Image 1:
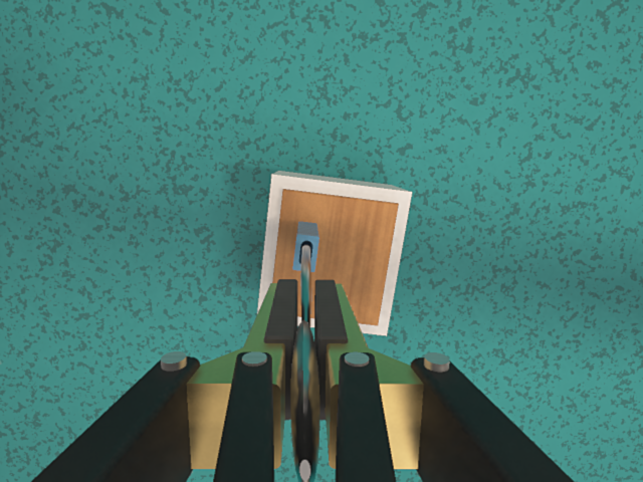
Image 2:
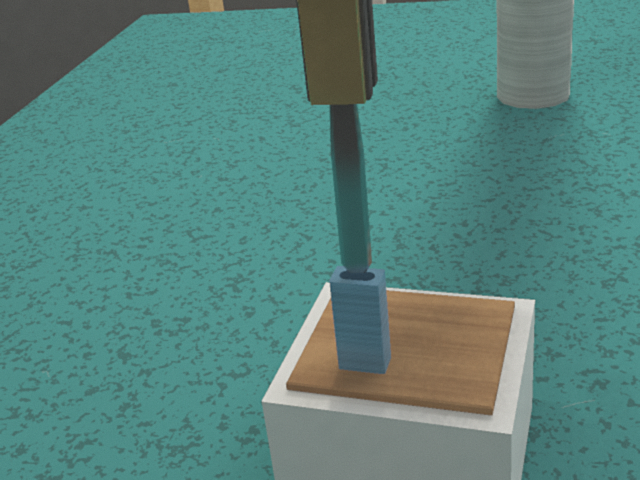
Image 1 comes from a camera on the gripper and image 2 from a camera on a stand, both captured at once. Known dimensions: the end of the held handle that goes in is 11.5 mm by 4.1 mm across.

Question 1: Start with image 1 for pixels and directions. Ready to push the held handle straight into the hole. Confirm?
Not yet. Turn the held handle 9° clockwise, as seen from its tail end. Then push it straight in.

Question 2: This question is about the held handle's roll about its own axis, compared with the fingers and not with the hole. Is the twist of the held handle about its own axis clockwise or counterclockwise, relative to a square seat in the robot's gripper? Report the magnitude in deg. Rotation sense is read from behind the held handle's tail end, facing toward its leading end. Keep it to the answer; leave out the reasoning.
2° counterclockwise
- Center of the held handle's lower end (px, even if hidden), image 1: [306, 254]
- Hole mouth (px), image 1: [305, 253]
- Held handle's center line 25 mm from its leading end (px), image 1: [306, 269]
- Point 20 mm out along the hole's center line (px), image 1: [305, 264]
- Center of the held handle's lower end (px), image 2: [357, 271]
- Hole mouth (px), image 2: [357, 275]
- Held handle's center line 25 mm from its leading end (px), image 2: [352, 211]
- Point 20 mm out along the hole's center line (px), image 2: [352, 228]
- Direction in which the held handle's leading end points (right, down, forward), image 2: [0.09, 0.87, 0.49]
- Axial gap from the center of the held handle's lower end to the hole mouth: 1.7 mm
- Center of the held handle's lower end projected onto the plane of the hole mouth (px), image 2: [357, 275]
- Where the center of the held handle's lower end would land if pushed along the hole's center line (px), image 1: [306, 253]
